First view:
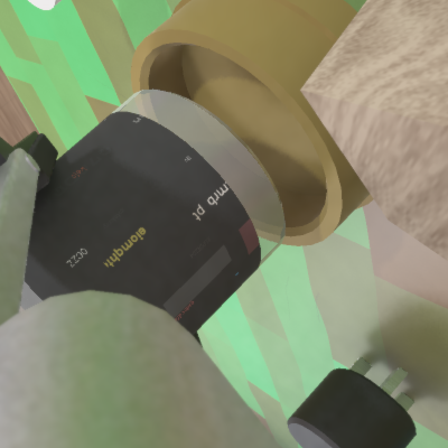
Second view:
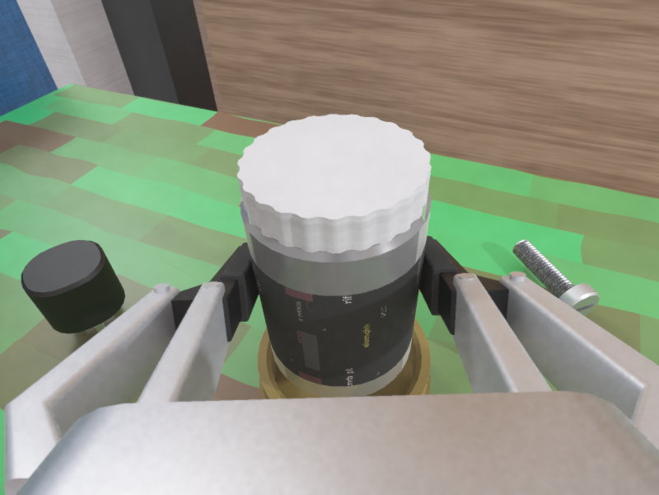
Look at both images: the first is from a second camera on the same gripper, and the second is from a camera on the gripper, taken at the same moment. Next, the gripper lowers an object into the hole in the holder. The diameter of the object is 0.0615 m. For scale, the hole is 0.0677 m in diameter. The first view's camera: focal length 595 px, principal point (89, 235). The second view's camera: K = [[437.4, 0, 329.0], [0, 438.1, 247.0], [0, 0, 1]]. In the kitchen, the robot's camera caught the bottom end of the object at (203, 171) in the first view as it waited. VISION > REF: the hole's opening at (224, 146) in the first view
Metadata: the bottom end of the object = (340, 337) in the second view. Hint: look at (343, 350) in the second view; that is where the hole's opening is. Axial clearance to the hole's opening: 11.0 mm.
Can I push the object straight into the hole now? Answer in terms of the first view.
Yes. It's lined up and straight, so guide it straight in.
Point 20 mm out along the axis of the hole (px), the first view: (179, 188)
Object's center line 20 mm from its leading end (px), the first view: (156, 215)
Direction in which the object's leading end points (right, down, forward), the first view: [0.72, -0.66, 0.23]
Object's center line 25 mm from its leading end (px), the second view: (339, 301)
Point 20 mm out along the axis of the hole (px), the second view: (342, 323)
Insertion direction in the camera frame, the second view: [0.04, 0.73, 0.68]
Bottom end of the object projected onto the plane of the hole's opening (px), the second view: (341, 351)
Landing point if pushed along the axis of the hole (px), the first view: (228, 148)
